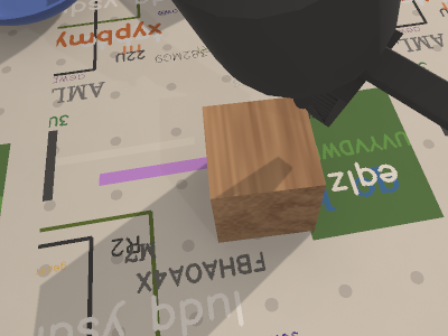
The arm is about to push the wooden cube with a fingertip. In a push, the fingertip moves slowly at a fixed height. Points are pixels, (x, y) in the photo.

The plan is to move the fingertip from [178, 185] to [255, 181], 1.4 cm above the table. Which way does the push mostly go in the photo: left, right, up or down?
right

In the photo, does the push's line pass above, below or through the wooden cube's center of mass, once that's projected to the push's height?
Through it

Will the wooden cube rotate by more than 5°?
No
